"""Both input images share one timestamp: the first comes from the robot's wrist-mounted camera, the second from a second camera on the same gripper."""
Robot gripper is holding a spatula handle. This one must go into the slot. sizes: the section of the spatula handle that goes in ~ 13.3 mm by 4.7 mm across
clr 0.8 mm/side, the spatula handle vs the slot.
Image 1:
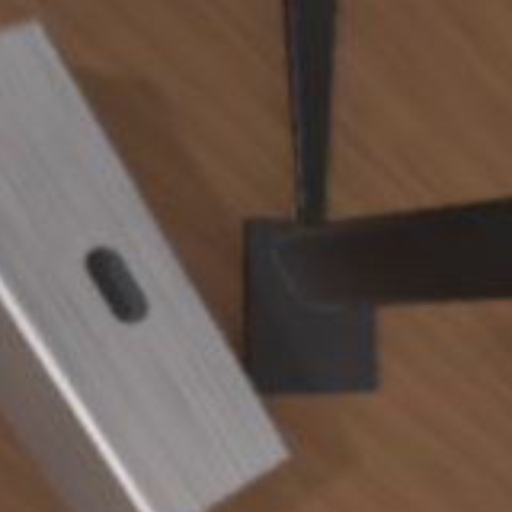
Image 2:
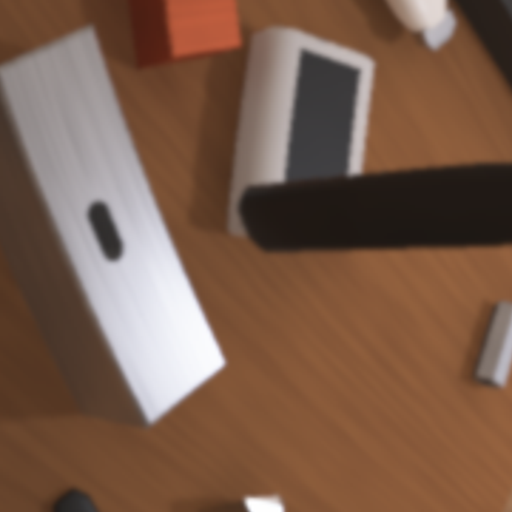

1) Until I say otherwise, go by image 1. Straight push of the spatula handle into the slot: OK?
Yes. It's lined up and straight, so slide it straight in.
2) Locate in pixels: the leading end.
(289, 269)
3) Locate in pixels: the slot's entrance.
(117, 285)
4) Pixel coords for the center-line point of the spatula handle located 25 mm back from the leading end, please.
(382, 261)
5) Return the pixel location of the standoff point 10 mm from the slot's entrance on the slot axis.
(141, 283)
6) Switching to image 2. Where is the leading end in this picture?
(247, 220)
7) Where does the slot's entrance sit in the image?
(105, 231)
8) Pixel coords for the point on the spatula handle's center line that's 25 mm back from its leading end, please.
(332, 214)
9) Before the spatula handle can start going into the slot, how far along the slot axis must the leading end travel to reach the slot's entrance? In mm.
59 mm
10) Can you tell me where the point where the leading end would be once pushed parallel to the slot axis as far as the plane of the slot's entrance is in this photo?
(104, 232)
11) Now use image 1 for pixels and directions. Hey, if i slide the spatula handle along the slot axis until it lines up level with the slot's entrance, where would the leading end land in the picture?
(119, 284)
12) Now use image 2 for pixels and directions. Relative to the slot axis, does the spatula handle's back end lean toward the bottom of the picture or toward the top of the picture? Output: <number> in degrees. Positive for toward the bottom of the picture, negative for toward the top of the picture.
0.2
